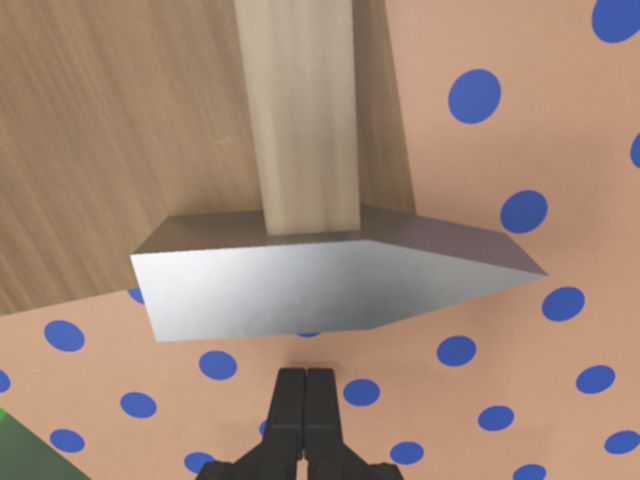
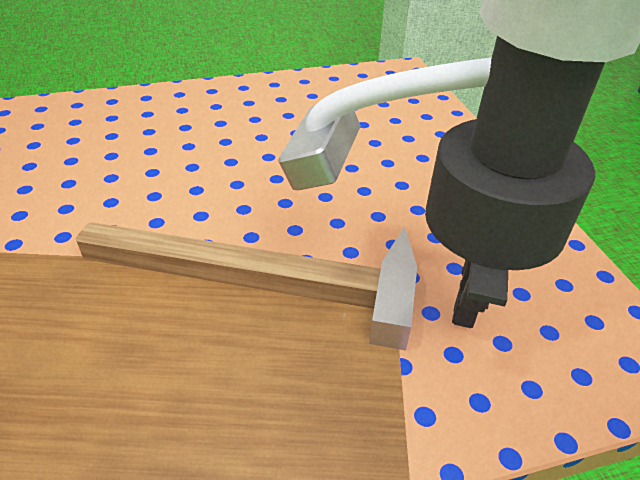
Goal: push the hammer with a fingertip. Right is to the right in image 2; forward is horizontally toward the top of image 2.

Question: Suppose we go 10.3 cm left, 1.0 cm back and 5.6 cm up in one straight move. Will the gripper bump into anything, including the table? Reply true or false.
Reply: true
